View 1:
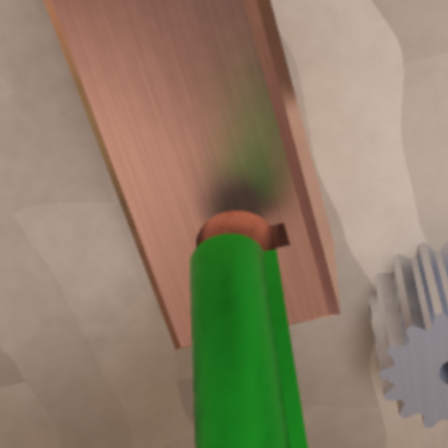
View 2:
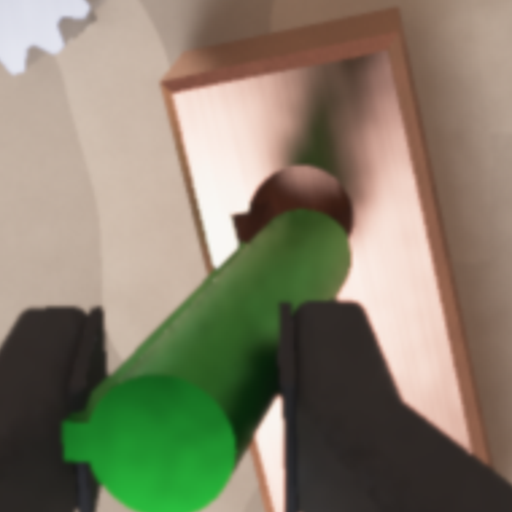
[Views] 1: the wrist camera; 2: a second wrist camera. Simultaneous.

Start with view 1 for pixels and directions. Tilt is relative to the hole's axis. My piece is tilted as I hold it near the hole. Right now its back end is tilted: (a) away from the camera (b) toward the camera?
a

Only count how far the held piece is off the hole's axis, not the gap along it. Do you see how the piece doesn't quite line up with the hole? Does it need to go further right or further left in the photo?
It needs to go further right.

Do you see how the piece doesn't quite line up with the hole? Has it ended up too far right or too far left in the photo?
It's ended up too far left.

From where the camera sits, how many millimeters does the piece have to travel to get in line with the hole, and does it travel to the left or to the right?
1.3 mm, to the right

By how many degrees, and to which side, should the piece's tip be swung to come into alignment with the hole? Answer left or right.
6 degrees, right

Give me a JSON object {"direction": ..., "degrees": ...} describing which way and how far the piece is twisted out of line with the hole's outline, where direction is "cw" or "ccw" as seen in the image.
{"direction": "cw", "degrees": 11}

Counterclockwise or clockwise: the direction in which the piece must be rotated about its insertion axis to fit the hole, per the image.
counterclockwise

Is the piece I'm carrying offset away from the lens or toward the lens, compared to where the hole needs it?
It's offset toward the lens.

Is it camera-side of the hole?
Yes.

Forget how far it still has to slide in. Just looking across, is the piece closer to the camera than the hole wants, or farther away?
closer
